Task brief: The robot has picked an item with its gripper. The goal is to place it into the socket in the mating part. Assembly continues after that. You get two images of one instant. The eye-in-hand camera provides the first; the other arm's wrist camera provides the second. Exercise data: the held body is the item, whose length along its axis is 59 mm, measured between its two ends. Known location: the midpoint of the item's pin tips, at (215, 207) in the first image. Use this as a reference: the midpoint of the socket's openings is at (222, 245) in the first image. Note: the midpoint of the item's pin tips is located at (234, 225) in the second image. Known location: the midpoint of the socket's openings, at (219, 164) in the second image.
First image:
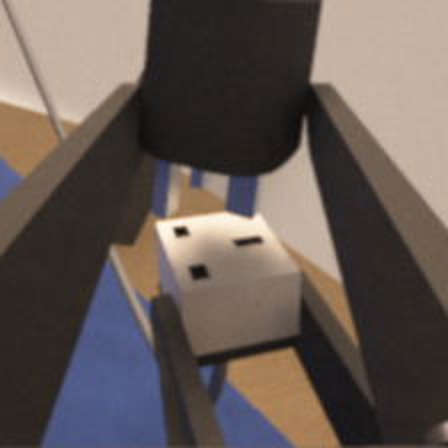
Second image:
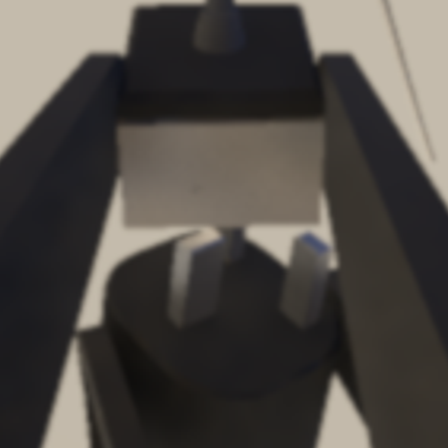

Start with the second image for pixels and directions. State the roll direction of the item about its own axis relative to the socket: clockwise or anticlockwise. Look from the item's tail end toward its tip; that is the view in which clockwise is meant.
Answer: Clockwise
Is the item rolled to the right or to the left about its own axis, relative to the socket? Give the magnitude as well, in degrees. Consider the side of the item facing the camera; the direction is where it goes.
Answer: Right, 38.0°
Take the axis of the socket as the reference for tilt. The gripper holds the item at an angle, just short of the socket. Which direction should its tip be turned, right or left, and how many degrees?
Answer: Left, 6.8 degrees
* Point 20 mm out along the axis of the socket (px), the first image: (222, 178)
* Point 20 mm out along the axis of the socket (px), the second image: (220, 255)
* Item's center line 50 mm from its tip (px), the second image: (204, 423)
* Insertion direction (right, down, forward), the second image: [0.01, -0.90, -0.43]
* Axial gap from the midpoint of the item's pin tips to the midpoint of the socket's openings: 12 mm
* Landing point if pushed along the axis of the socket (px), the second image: (234, 168)
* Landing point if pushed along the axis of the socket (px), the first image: (215, 248)
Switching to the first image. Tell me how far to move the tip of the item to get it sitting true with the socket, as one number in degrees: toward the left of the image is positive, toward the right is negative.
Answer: -6.6°
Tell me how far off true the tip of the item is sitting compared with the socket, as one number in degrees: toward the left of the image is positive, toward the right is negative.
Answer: 6.6°
